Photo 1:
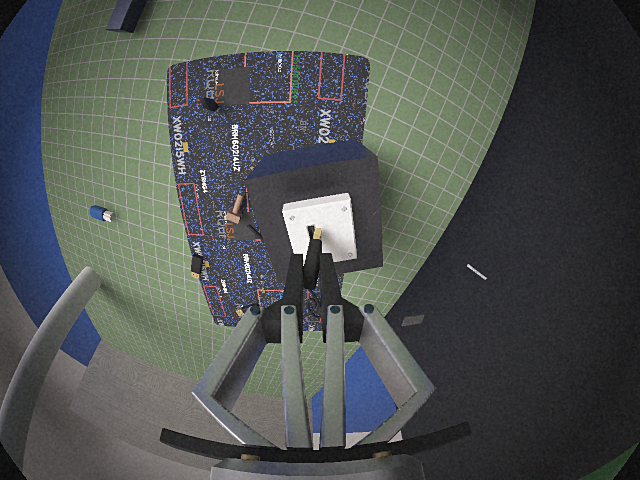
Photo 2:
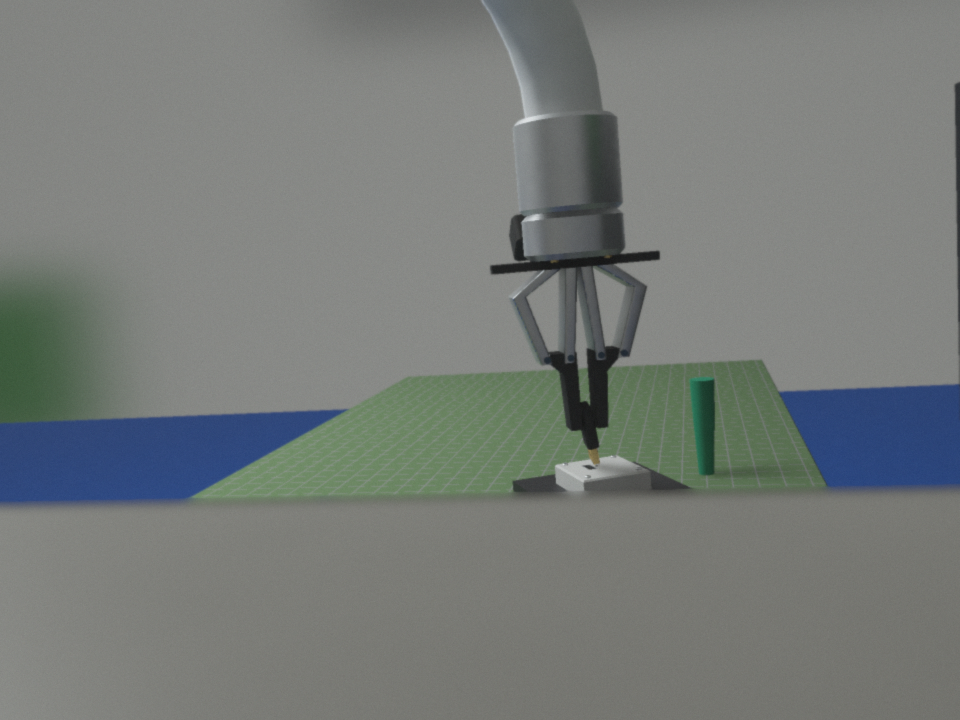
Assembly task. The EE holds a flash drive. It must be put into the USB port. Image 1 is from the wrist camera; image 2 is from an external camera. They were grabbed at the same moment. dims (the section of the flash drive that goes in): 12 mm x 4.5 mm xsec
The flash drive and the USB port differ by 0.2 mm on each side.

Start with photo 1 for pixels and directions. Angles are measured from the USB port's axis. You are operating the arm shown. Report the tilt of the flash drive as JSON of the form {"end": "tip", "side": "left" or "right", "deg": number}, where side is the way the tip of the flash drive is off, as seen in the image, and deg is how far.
{"end": "tip", "side": "right", "deg": 10}
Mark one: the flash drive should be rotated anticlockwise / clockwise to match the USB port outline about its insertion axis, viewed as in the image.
anticlockwise
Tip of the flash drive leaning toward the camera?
Yes
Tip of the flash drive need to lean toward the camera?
No
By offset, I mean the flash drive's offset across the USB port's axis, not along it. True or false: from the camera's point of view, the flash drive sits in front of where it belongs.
True
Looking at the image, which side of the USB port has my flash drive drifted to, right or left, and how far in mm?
Right, 4 mm
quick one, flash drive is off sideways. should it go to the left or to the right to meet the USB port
to the left
